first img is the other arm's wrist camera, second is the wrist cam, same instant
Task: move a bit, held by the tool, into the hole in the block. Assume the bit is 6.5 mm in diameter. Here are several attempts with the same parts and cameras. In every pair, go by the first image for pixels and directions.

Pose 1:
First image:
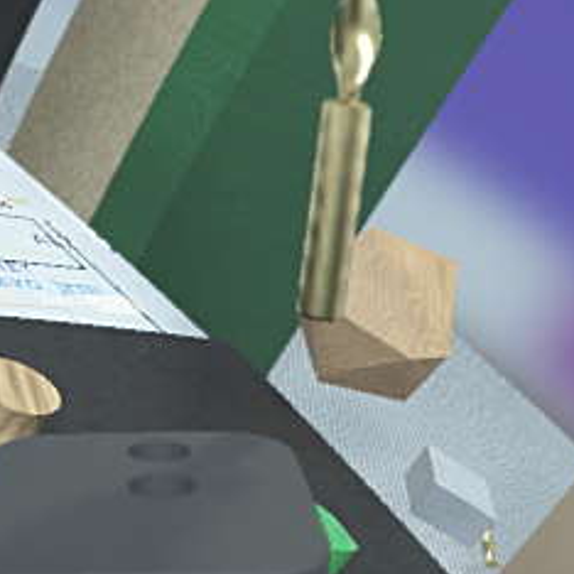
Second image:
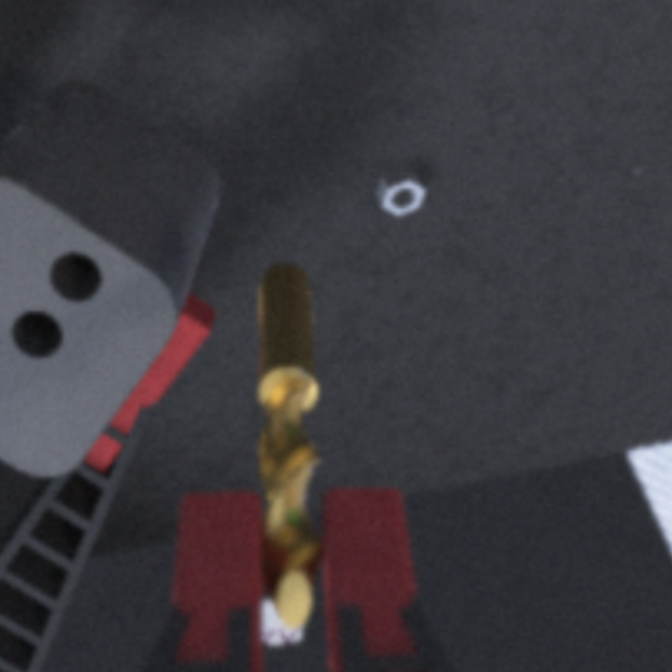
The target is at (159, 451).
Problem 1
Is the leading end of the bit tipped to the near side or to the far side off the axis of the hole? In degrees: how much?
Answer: 0.0°
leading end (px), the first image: (319, 317)
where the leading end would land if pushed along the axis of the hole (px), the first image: (315, 399)

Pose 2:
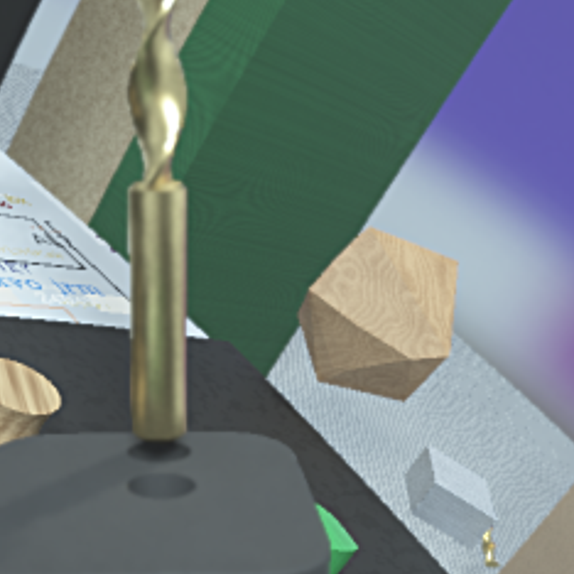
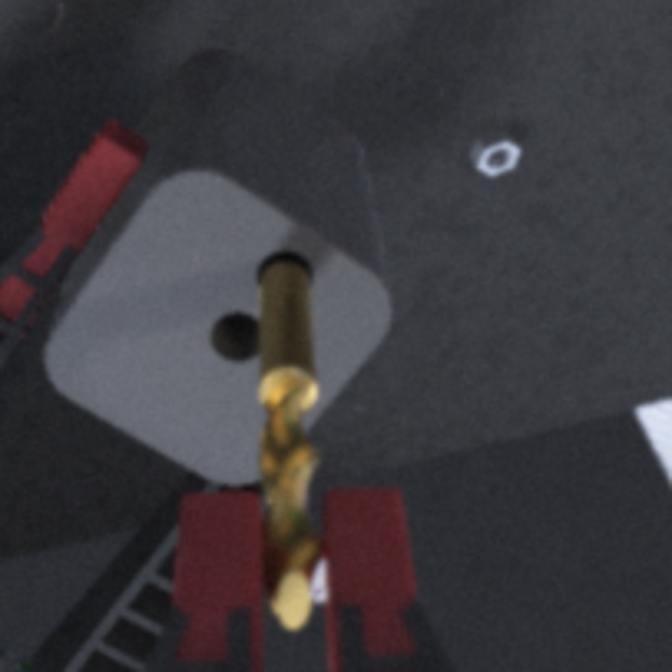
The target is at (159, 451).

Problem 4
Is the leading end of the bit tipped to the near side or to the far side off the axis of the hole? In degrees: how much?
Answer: 0.0°
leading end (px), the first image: (159, 435)
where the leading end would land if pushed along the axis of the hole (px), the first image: (159, 451)

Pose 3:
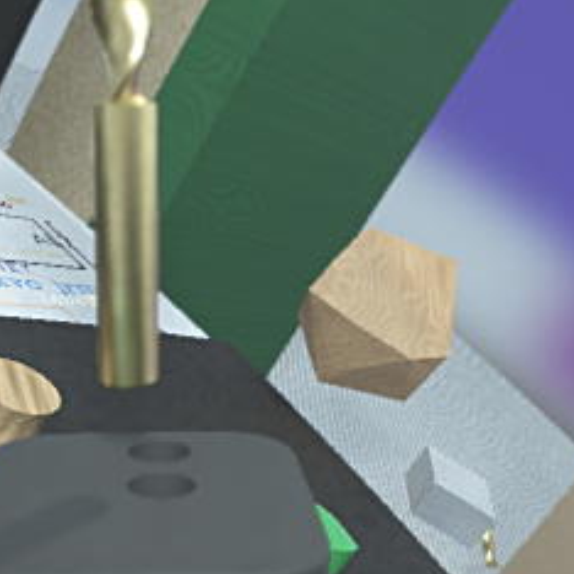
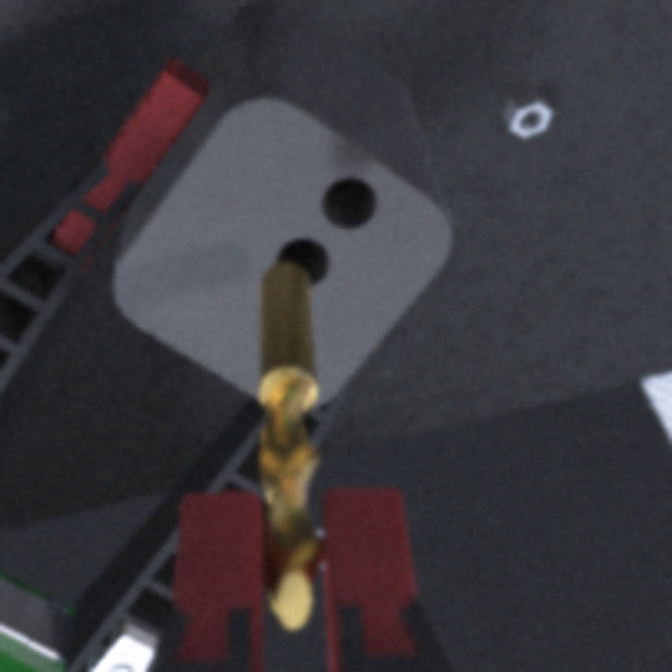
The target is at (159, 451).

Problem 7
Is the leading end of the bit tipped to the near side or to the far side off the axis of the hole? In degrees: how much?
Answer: 0.0°
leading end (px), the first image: (128, 383)
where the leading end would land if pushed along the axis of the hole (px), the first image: (130, 484)
